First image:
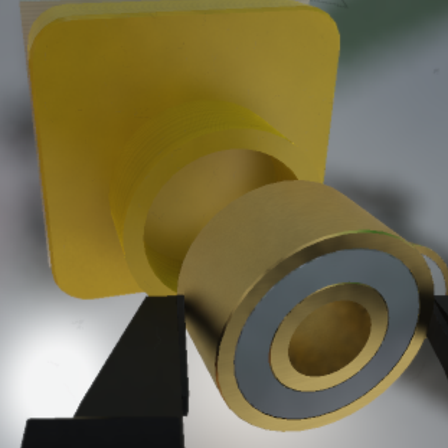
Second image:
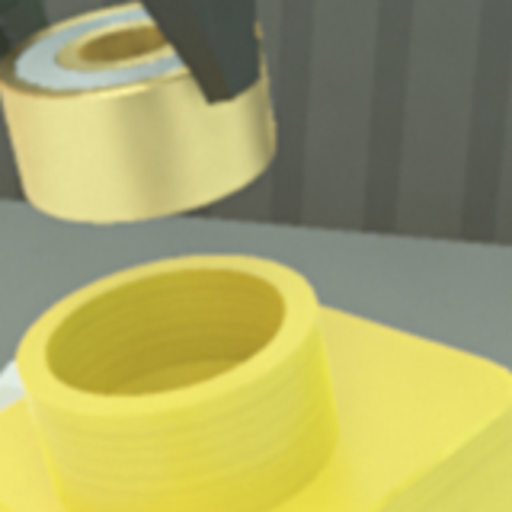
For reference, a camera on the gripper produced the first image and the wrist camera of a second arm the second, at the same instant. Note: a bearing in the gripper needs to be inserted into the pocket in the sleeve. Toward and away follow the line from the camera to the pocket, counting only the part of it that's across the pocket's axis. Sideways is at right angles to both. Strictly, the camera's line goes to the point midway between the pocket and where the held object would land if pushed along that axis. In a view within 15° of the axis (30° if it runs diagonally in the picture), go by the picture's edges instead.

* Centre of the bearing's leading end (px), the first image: [276, 276]
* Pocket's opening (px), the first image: [227, 229]
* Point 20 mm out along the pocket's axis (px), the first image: [258, 275]
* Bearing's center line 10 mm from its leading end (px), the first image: [301, 306]
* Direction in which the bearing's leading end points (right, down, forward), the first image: [-0.29, -0.41, 0.86]
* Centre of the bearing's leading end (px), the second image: [148, 161]
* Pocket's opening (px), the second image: [163, 327]
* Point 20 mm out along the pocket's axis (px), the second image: [136, 217]
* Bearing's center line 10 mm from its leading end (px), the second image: [137, 101]
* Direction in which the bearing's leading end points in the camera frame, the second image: [0.20, 0.87, 0.46]
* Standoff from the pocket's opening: 27.6 mm
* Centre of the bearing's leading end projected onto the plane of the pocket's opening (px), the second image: [185, 314]
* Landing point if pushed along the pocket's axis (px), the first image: [229, 211]
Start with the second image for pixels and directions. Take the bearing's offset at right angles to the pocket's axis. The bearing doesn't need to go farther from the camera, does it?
No, it doesn't.
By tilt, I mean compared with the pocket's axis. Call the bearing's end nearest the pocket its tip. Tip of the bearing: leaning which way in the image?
Left
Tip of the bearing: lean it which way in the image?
Right
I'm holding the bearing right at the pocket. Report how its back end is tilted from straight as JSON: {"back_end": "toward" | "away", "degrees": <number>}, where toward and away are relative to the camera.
{"back_end": "toward", "degrees": 3}
